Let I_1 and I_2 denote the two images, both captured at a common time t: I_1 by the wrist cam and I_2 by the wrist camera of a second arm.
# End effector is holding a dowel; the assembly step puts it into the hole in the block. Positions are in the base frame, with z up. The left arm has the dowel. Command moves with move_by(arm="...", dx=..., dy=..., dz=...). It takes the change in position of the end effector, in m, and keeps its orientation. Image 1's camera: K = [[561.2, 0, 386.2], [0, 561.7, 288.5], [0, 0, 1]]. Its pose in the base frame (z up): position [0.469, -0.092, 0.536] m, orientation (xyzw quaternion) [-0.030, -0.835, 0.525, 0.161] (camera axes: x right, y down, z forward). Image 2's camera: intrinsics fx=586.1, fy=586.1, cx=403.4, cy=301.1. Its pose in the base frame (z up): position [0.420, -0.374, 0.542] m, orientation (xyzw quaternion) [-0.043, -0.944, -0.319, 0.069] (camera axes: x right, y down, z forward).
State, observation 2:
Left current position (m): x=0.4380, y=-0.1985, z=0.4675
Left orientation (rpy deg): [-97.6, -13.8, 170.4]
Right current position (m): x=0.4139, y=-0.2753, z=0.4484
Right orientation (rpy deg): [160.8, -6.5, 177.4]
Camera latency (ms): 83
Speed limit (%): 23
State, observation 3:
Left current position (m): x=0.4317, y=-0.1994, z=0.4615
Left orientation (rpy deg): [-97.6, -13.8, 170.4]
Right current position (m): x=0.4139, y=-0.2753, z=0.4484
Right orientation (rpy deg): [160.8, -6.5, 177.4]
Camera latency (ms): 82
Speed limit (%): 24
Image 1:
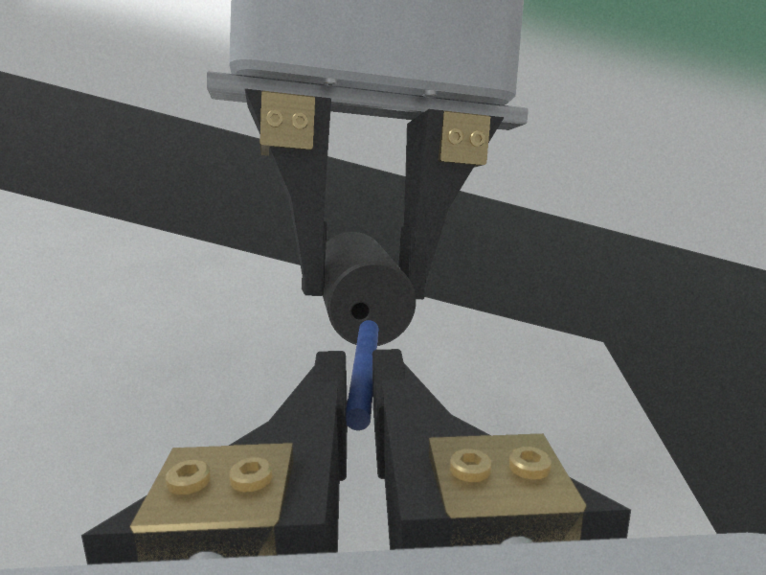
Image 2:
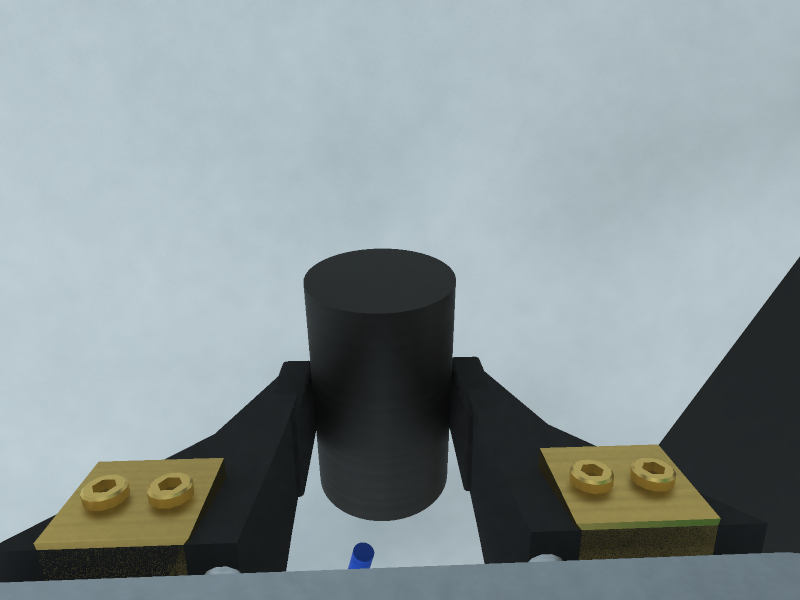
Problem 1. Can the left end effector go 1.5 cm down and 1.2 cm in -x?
move_by(arm="left", dx=-0.0120, dy=0.0000, dz=-0.0150)
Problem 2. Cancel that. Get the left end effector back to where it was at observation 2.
move_by(arm="left", dx=0.0063, dy=0.0009, dz=0.0060)
